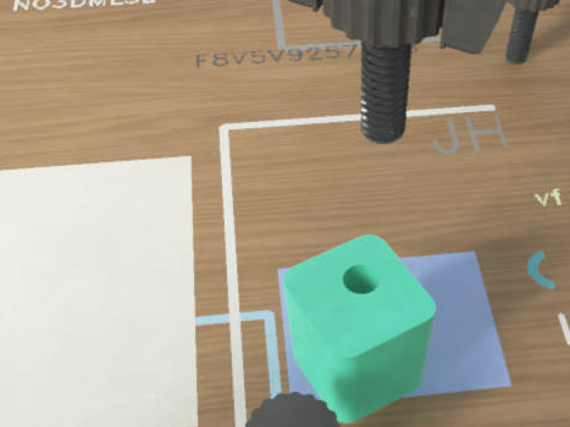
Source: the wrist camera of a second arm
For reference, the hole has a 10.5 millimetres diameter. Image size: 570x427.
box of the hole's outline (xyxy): [342, 264, 380, 294]
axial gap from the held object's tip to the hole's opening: 42.7 mm
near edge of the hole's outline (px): [360, 294]

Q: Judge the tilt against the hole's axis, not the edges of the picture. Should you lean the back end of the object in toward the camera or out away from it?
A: away

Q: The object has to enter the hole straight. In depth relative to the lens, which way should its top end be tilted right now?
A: Away from the lens

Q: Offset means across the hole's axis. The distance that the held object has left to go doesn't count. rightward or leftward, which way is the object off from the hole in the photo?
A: rightward

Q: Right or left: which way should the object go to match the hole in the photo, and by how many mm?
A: Left, 3.8 mm

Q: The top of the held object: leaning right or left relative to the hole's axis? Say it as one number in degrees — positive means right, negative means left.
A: -1
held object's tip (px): [382, 129]
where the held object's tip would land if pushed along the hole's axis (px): [375, 268]

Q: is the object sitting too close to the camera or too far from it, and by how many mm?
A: too far from the camera, 4.0 mm

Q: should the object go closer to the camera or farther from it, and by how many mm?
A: closer to the camera, 4.0 mm
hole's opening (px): [361, 279]
